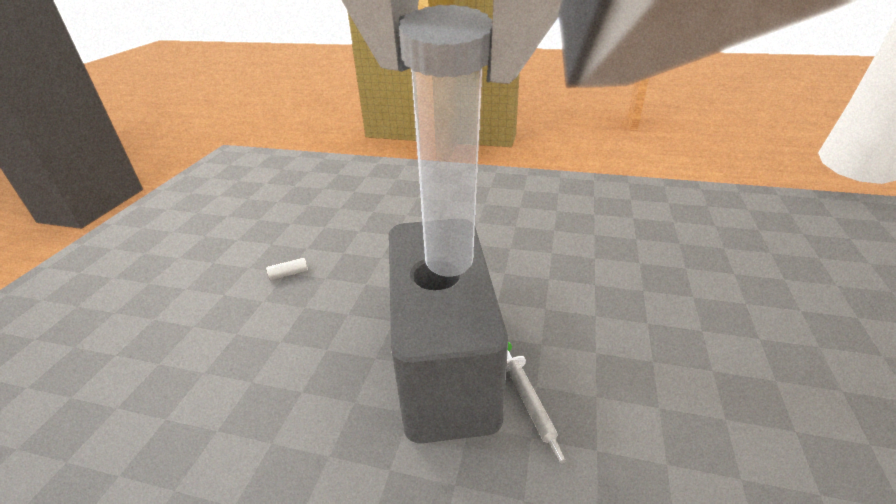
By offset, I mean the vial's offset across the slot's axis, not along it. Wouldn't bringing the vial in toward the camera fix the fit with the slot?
No
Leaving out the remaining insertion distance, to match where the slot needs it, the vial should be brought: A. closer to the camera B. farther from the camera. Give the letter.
B
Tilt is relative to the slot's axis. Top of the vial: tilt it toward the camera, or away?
Away
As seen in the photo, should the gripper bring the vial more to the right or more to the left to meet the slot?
It should bring it more to the left.
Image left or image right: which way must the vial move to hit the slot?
Image left
